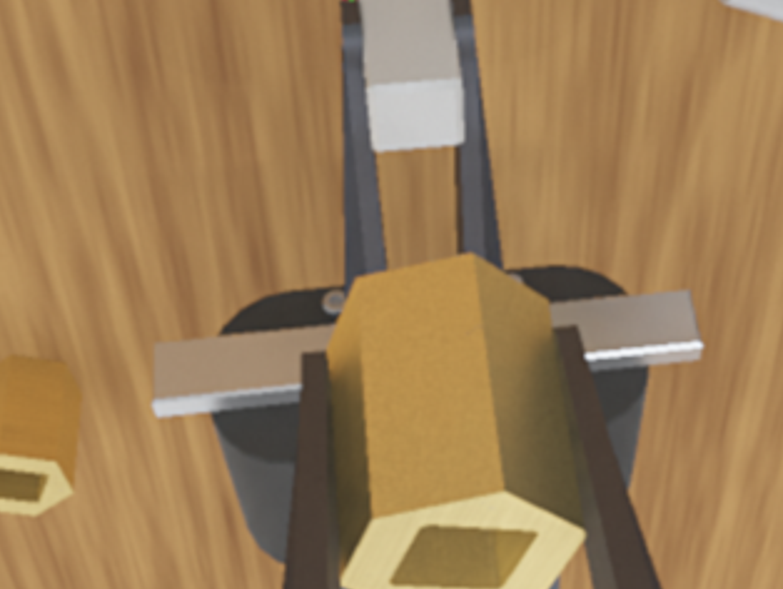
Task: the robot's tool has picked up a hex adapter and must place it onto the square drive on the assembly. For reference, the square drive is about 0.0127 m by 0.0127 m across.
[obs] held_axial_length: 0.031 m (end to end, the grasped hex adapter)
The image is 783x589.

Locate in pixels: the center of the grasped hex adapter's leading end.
(437, 322)
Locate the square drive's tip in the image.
(417, 120)
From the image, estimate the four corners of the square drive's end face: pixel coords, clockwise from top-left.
(374, 95), (455, 89), (457, 143), (380, 150)
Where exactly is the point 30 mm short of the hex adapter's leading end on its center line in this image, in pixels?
(461, 548)
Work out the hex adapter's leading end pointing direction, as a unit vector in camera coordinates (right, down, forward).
[-0.14, -0.75, 0.64]
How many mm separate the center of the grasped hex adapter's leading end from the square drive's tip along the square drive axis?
37.7 mm
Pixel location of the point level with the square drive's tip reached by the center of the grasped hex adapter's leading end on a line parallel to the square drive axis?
(412, 96)
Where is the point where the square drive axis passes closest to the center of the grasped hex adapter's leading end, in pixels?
(441, 344)
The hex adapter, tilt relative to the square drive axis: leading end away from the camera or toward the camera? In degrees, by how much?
0°
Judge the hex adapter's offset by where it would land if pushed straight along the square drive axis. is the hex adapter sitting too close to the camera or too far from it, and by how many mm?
too close to the camera, 4.6 mm
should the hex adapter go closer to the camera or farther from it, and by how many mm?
farther from the camera, 4.6 mm
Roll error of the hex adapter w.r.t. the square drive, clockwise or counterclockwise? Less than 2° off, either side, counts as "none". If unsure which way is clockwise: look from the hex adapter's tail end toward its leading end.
clockwise
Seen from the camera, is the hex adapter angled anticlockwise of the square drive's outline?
No
